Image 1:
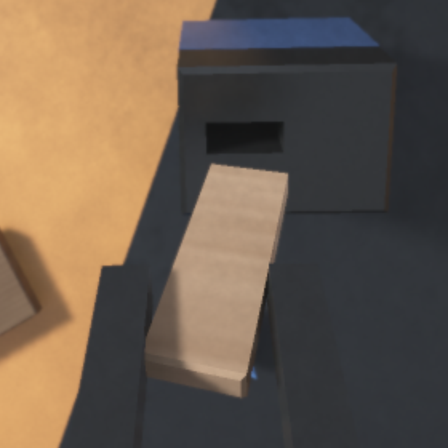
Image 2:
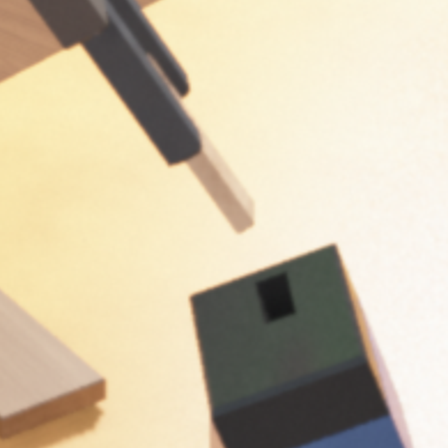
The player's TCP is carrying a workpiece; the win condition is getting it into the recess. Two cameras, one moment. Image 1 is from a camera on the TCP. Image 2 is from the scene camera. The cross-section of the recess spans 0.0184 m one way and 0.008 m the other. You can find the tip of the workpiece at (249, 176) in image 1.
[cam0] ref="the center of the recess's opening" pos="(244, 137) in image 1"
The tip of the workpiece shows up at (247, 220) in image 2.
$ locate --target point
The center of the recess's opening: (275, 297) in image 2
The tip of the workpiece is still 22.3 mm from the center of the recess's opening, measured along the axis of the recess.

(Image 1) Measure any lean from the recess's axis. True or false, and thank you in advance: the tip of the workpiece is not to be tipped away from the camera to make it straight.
False

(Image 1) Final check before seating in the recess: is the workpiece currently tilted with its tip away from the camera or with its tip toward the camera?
It is tilted with its tip 12° toward the camera.

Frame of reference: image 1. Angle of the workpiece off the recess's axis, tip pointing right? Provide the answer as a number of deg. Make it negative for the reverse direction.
16

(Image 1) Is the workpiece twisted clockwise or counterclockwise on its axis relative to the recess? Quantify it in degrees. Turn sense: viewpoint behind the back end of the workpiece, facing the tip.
0°

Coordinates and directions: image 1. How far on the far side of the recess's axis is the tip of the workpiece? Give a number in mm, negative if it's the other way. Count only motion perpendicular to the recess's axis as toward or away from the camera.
-1
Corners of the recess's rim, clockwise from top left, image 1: (205, 122), (284, 121), (283, 153), (206, 154)
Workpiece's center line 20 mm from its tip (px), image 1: (229, 249)
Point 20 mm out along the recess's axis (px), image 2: (247, 231)
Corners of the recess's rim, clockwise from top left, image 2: (254, 282), (286, 271), (296, 313), (264, 325)
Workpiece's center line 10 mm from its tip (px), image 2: (223, 186)
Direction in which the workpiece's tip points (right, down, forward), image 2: [0.56, 0.78, 0.26]
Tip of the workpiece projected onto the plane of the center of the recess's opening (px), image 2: (279, 295)
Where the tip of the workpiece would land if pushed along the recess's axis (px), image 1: (243, 134)
